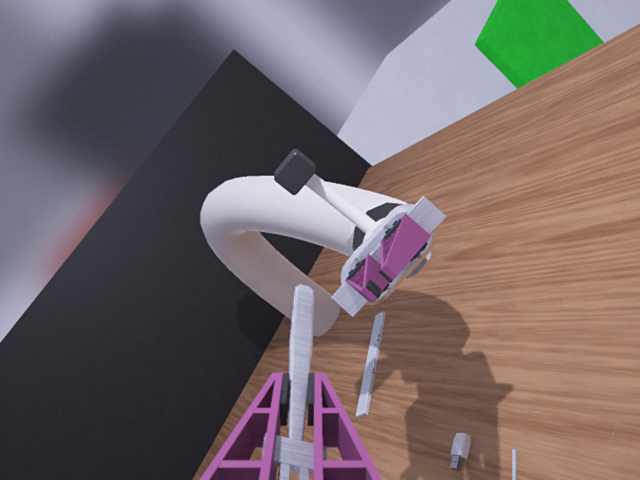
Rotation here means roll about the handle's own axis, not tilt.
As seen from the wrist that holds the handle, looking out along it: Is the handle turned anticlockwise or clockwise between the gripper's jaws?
Clockwise
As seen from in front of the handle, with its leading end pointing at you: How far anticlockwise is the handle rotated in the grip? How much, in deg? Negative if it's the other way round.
16
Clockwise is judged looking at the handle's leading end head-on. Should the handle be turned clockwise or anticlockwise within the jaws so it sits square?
Clockwise
